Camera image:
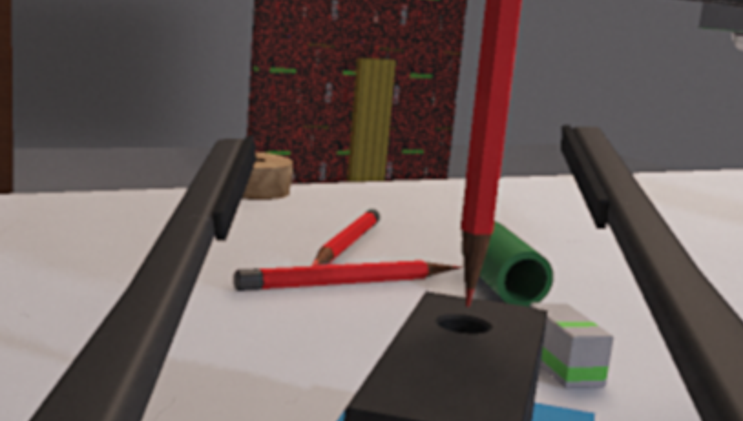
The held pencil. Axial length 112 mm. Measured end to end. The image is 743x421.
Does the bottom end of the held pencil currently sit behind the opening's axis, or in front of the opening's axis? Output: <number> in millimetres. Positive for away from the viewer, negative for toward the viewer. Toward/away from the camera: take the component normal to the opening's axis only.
1.1

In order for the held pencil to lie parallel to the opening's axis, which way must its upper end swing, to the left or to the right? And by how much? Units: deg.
0 degrees
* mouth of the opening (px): [463, 323]
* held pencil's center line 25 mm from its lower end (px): [478, 214]
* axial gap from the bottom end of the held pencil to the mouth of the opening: 4.5 mm
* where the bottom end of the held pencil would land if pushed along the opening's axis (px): [465, 322]
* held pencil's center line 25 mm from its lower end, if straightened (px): [478, 214]
